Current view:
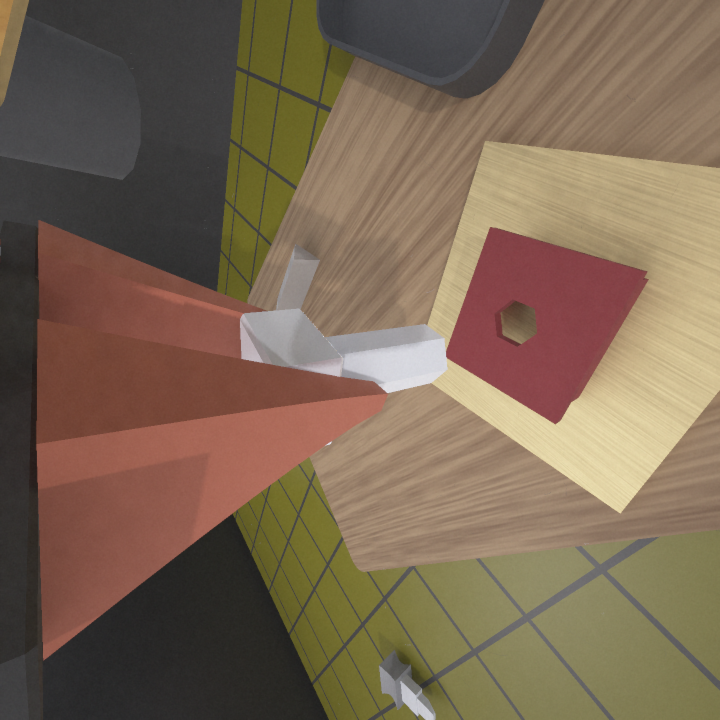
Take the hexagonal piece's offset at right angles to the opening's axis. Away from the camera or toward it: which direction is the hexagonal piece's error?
Away from the camera.
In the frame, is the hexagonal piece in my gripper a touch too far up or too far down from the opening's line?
down
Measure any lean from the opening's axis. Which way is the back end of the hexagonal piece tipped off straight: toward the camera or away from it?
The back end is tipped away from the camera.
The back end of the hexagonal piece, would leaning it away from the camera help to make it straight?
No
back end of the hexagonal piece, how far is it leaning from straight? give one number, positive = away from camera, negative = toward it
+11.2°
